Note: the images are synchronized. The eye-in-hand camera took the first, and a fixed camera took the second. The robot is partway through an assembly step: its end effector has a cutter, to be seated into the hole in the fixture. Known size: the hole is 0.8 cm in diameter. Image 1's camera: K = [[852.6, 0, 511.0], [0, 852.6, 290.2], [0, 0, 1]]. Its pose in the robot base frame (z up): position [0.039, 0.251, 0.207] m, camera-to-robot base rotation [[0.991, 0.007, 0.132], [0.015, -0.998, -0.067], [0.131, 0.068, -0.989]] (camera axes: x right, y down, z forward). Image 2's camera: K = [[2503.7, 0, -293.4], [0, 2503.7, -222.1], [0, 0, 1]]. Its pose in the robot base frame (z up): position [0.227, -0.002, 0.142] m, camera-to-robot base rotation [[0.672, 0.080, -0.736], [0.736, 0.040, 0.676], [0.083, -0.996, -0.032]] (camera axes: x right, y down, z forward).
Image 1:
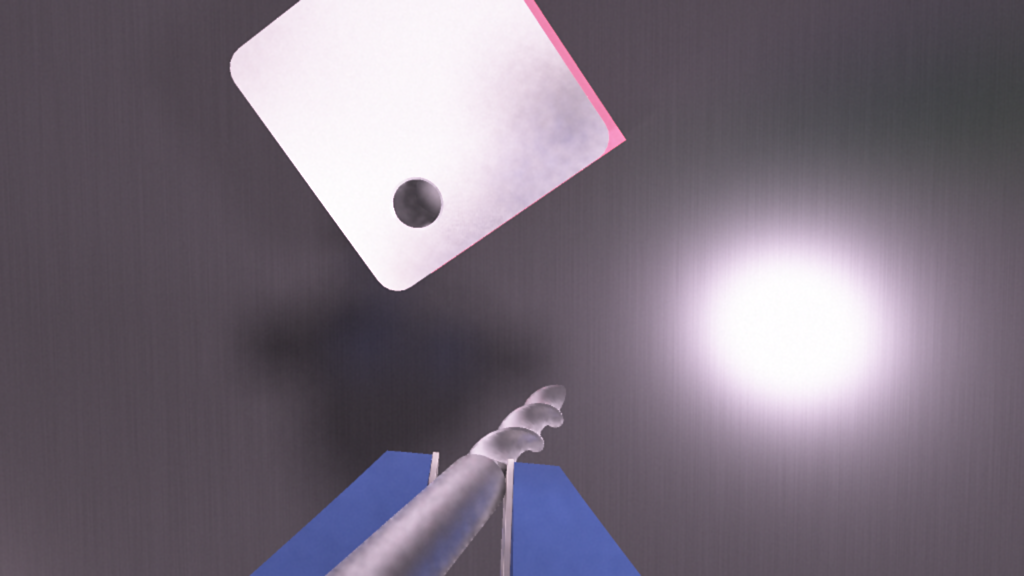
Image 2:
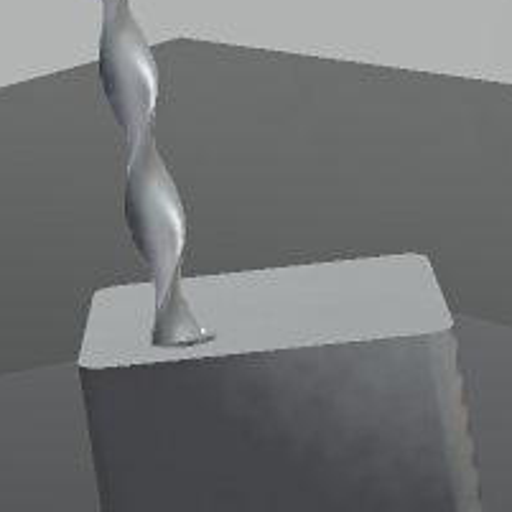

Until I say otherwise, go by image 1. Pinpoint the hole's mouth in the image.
[416, 204]

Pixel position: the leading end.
[553, 402]

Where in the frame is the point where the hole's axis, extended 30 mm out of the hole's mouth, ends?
[375, 228]

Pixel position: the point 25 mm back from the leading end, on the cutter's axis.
[521, 436]

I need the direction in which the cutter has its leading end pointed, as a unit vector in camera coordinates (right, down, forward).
[0.22, -0.05, 0.97]

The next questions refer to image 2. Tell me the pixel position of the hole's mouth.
[183, 338]

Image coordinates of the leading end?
[178, 341]

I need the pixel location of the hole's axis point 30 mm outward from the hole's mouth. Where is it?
[146, 101]

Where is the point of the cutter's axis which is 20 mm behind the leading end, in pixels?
[144, 160]

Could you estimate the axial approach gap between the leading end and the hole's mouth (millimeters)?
8.5 mm

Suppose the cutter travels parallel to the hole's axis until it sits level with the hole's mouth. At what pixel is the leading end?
[190, 418]

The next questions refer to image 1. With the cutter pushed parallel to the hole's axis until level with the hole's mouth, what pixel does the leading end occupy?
[554, 385]

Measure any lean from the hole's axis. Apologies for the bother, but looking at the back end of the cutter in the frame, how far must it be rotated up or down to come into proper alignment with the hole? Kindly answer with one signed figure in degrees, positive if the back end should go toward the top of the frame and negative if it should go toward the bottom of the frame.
-9°

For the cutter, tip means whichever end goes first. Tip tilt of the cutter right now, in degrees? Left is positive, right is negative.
-9°

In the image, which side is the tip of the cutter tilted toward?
Right

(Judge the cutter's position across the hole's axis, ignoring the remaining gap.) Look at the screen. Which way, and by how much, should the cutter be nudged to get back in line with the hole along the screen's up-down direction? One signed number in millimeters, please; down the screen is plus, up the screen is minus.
-30.5 mm

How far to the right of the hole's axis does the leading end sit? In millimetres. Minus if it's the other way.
22.8
